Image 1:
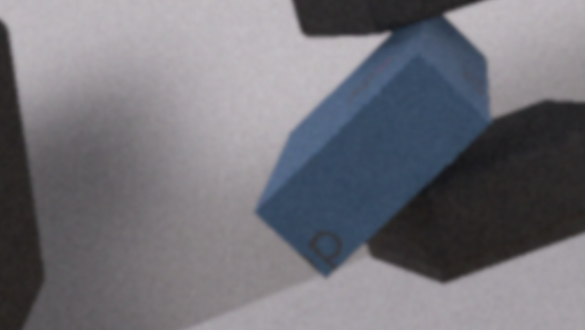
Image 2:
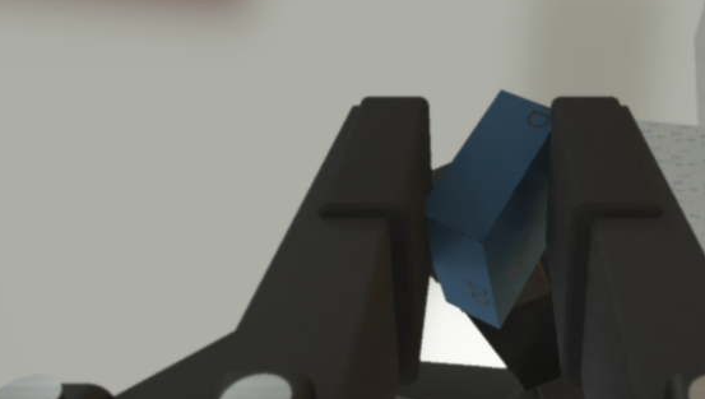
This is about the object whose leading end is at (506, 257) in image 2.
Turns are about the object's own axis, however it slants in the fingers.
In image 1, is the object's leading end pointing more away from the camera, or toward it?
toward
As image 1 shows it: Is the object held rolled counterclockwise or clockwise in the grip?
counterclockwise
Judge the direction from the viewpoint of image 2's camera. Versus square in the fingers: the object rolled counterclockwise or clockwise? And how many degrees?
29° clockwise
